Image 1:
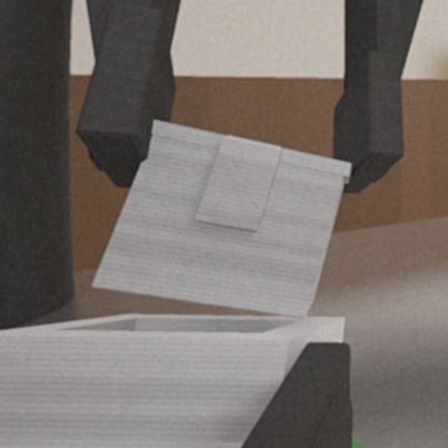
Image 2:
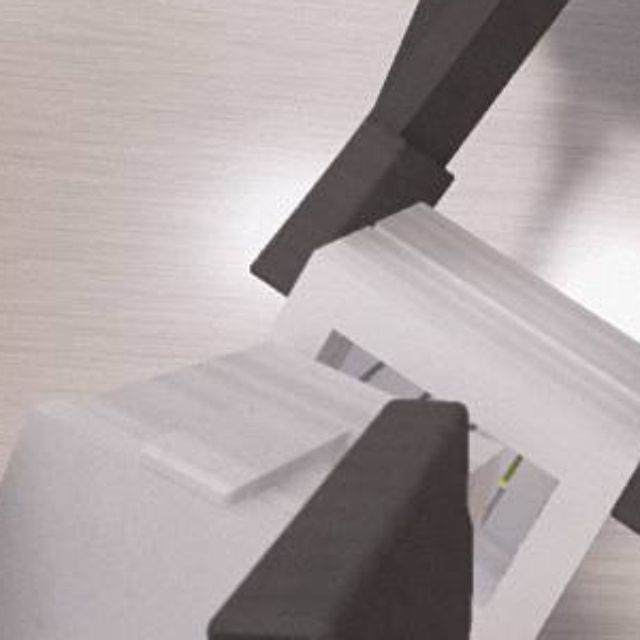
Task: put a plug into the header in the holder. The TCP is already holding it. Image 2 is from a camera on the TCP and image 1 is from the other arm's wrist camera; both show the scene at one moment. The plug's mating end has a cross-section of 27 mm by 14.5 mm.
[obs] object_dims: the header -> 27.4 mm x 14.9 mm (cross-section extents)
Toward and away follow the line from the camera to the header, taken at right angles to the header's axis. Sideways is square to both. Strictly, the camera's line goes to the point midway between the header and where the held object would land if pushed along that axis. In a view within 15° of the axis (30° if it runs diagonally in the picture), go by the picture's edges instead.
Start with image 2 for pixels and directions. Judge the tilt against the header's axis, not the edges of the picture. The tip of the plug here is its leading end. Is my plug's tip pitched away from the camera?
Yes.
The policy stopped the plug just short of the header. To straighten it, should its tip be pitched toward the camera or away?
Its tip should be pitched toward the camera.
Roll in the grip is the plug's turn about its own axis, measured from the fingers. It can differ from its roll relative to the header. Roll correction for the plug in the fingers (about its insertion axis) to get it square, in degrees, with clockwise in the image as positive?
-15°
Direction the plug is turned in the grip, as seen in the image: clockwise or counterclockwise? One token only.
clockwise
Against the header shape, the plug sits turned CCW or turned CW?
CCW
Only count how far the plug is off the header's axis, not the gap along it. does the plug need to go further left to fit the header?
no
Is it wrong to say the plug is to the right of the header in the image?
Yes
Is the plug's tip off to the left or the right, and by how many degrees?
The right, 11°
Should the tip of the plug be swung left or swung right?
It should be swung left.
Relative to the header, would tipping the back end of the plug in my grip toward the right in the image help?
Yes
